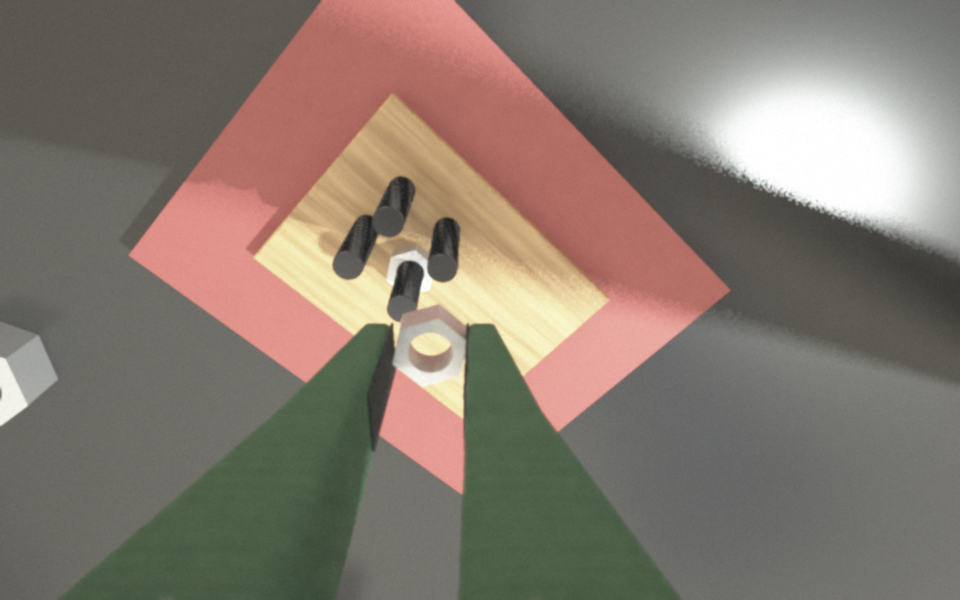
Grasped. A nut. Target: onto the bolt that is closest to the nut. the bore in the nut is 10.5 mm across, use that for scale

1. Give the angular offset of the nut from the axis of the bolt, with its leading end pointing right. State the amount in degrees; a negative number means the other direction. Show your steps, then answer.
Leading end at [431, 336]
10 mm back along its center line: [430, 356]
If it were straight, that would be at [428, 357]
The difference has a component of 1.6 px right
At about 4.36 px/mm, that's 1.6 / 4.36 = 0.4 mm
Its tail end leans asin(0.4 / 10) = 2° that way, so its leading end points left
Answer: -2
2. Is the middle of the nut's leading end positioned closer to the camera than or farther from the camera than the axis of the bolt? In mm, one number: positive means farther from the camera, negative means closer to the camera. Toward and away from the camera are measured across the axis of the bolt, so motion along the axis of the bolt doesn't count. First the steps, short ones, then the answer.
Leading end at [431, 336], bolt at [442, 269]
Gap along the axis ≈ 42.8 mm
Pushed straight on, it lands at [439, 270]
Its miss has a component of 1.7 px farther from the camera
Scale that way ≈ 3.0 px/mm
Offset = 1.7 / 3.0 = 0.6 mm
Answer: 0.6
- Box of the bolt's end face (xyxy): [426, 254, 457, 283]
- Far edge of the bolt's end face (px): [440, 283]
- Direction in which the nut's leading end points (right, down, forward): [-0.05, -0.41, 0.91]
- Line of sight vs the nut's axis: 28°
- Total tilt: 2°
